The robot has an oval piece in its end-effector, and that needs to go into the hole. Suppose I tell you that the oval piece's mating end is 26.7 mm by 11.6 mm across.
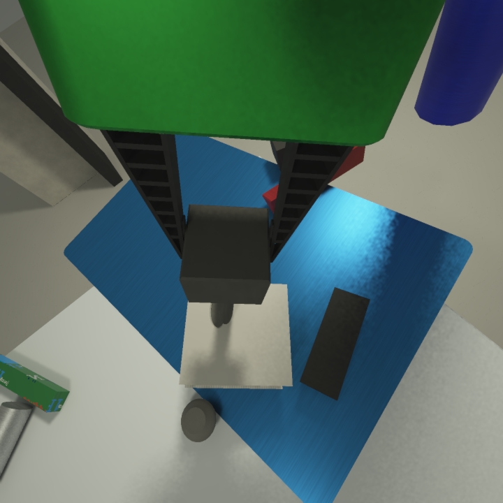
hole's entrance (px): (218, 309)
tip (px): (226, 307)
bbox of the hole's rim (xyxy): [210, 293, 226, 326]
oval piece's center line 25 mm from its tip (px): (226, 298)
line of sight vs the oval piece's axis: 14.5°
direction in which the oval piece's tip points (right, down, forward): [-0.07, 0.44, 0.90]

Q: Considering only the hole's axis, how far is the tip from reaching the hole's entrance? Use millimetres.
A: Unclear from nearly end-on: about 0 to 15 mm. A side view would settle it.
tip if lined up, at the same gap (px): (218, 308)
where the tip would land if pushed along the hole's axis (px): (226, 308)

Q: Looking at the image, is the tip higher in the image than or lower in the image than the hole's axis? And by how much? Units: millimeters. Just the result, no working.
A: 1 mm higher

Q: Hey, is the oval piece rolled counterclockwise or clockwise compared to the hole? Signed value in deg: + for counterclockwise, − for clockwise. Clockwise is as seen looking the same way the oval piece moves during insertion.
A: 0.0

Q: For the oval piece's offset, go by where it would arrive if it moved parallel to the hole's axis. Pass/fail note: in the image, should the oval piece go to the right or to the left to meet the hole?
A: To the left

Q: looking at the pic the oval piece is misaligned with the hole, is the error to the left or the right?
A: to the right
